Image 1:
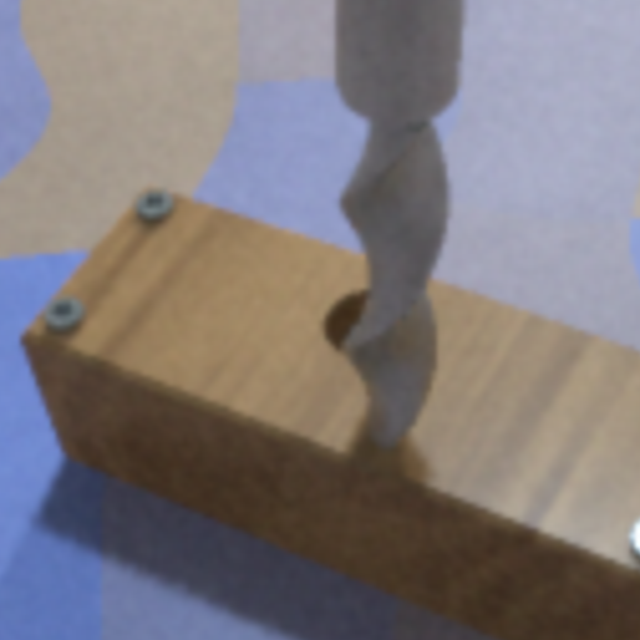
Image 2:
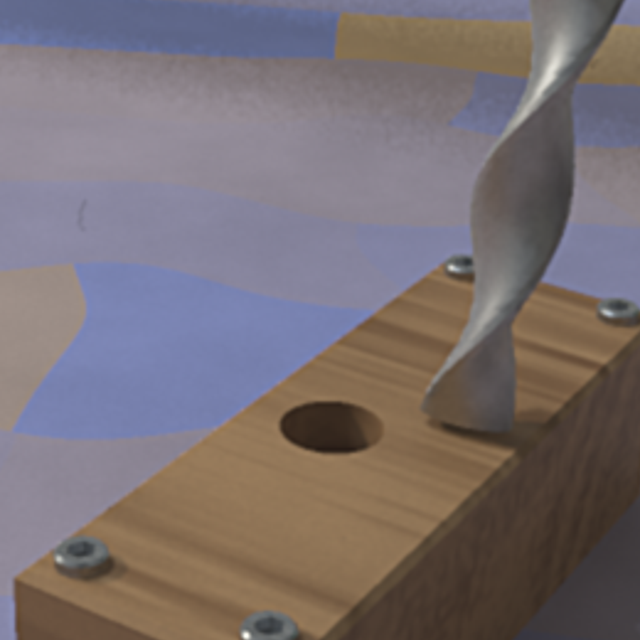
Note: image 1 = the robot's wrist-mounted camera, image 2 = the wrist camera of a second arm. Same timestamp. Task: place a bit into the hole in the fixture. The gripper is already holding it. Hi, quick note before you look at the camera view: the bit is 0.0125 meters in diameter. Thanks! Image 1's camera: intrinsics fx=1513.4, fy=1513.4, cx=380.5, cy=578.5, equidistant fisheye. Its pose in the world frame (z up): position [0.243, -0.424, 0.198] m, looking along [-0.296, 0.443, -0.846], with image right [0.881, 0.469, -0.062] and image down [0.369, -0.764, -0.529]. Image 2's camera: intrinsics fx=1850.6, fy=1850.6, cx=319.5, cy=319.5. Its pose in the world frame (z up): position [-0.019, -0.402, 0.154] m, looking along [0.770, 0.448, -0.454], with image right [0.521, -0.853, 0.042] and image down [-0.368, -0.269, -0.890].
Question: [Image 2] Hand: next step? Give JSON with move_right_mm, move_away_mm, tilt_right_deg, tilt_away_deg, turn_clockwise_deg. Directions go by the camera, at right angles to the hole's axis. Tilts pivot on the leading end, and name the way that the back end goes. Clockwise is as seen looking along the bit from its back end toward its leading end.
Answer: {"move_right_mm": -17.4, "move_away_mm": -2.9, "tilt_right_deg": -9, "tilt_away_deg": -4, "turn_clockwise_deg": 0}
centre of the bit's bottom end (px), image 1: [388, 411]
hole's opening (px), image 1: [370, 323]
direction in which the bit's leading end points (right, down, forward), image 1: [-0.01, 0.40, 0.92]
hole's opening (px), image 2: [331, 427]
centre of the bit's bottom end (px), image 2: [465, 418]
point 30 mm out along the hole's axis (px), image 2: [342, 216]
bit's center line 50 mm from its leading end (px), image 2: [559, 53]
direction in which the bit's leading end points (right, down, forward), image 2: [-0.19, 0.90, 0.39]
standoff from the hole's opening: 1.1 mm
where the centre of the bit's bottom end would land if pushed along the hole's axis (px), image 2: [465, 425]
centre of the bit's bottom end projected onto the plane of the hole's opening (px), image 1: [388, 416]

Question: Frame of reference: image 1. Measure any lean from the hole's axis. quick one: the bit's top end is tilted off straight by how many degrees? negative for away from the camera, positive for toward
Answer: +9°

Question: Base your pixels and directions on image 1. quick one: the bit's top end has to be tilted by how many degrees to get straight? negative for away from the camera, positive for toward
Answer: -9°
